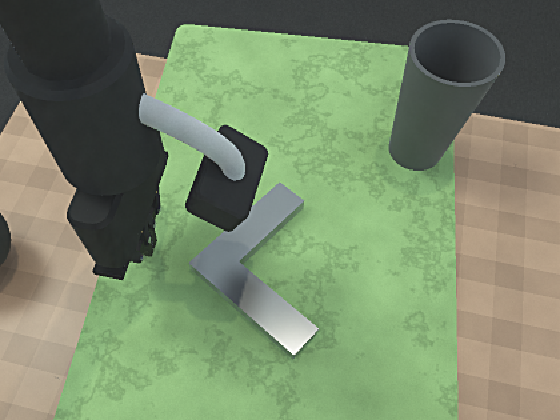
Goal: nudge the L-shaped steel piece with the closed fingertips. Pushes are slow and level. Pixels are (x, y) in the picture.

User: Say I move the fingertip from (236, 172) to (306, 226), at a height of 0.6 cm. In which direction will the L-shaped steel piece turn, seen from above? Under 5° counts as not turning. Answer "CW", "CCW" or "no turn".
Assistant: CW
